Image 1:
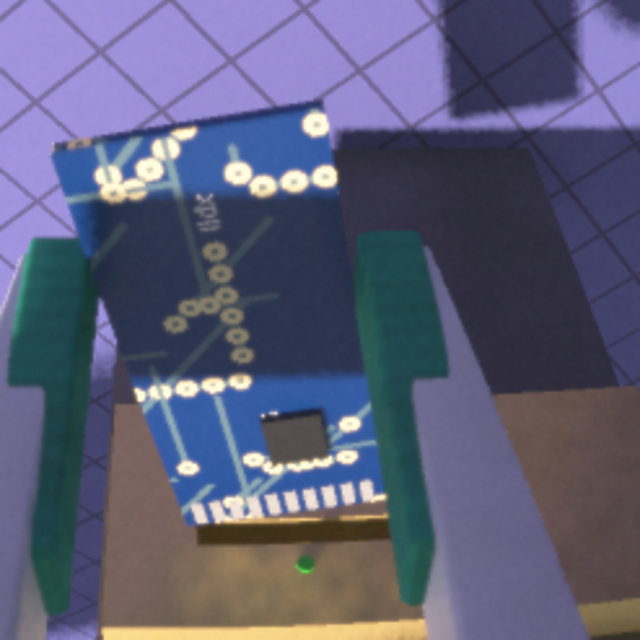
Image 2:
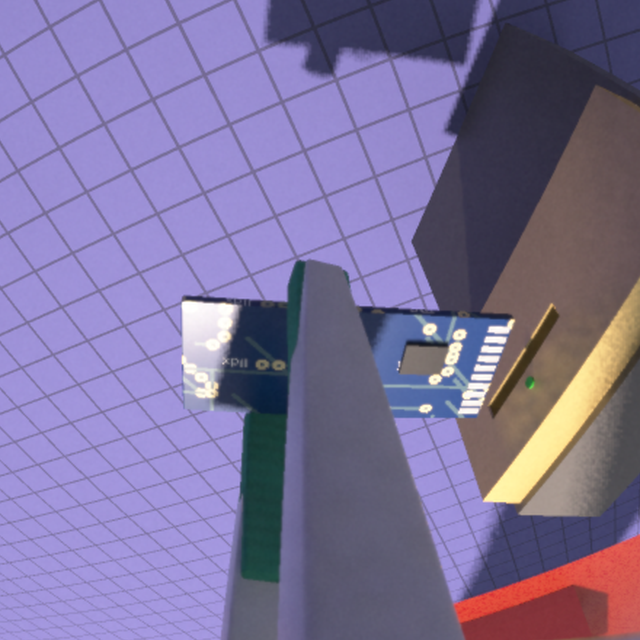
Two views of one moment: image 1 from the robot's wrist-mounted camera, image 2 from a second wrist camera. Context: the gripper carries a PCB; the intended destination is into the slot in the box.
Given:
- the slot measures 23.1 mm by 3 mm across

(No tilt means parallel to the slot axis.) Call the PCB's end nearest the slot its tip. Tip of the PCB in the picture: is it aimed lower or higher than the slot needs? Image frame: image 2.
higher
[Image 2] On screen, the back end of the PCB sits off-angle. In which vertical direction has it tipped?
Down
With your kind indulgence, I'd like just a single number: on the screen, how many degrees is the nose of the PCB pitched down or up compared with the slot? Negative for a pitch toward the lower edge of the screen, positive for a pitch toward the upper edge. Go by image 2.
+8.2°
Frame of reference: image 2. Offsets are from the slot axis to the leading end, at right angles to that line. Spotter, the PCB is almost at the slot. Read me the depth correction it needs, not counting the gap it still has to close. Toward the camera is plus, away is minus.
+1 mm
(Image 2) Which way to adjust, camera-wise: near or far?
Near.
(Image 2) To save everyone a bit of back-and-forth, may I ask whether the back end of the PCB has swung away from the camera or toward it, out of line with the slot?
Away
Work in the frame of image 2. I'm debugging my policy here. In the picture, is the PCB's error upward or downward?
Downward
